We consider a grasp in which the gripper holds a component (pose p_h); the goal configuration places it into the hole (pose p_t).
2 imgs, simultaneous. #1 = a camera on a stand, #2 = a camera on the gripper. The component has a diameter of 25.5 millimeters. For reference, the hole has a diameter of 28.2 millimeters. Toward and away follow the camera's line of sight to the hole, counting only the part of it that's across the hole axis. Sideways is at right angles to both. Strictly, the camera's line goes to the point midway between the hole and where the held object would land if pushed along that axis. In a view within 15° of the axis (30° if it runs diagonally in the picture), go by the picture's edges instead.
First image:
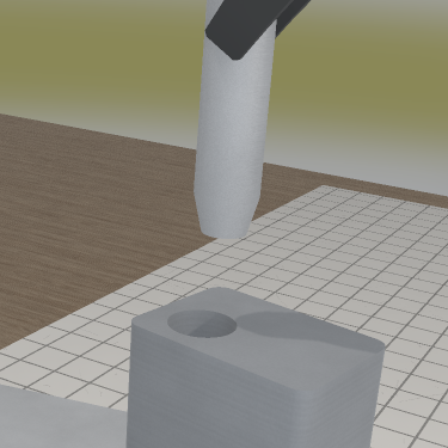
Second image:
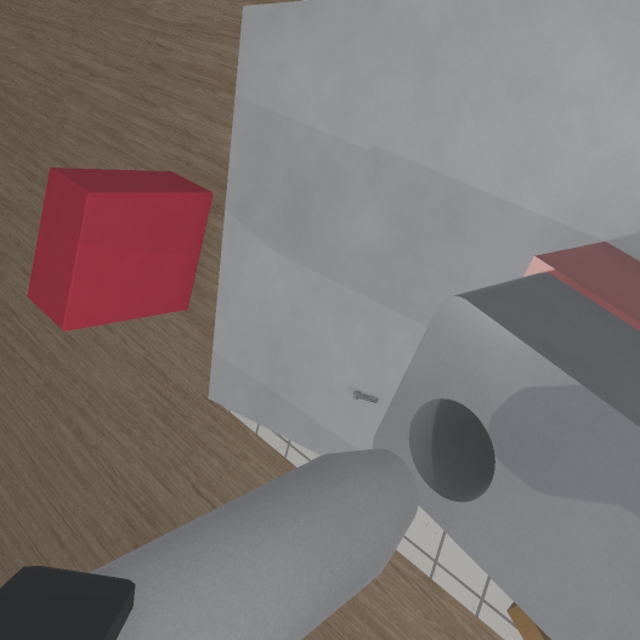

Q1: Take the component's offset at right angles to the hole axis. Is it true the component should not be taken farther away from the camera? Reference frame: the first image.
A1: Yes
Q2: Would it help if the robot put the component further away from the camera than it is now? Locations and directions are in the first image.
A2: No
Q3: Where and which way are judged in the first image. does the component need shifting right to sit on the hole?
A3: no
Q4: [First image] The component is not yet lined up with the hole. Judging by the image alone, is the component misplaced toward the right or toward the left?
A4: Toward the right
